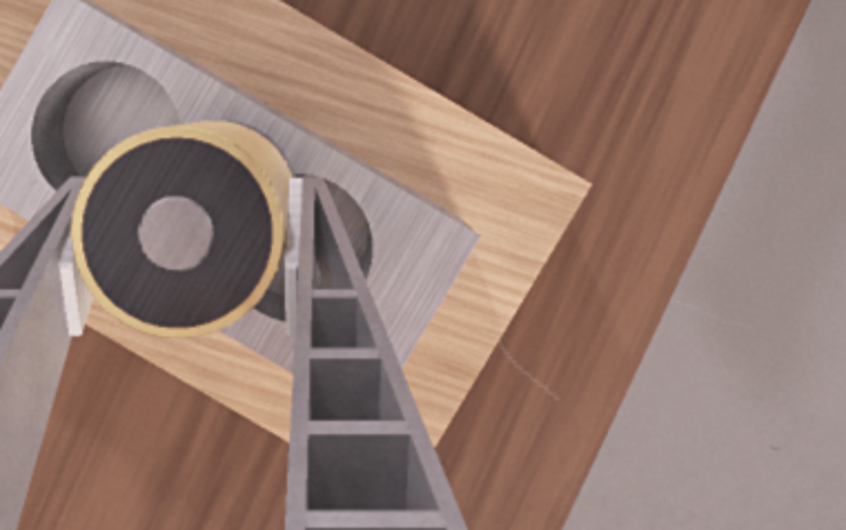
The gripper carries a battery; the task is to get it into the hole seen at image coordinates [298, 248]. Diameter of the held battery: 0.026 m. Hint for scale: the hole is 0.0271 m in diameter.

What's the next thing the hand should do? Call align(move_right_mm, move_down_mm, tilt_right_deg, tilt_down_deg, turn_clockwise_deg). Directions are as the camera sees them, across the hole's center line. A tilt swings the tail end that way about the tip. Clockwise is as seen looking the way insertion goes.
align(12.5, 10.6, 0, 0, 0)
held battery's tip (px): [221, 196]
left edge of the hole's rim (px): [223, 248]
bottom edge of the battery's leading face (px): [222, 273]
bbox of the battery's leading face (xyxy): [145, 120, 298, 272]
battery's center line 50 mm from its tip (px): [176, 233]
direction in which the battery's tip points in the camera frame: [0.01, -0.03, 1.00]

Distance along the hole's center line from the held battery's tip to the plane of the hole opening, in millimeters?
Unclear when looking along the axis: probably 0 to 19 mm. A look from the side would settle it.
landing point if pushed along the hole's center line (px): [228, 190]
